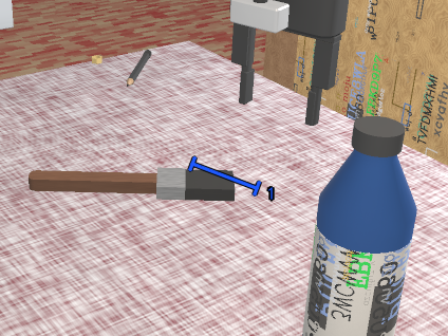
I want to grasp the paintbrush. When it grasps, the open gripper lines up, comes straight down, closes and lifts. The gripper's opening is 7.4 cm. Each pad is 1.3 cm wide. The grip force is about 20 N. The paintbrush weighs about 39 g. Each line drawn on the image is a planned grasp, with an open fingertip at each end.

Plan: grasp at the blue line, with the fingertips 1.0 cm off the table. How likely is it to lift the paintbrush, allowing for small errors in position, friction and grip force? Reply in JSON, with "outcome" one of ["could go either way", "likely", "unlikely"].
{"outcome": "unlikely"}
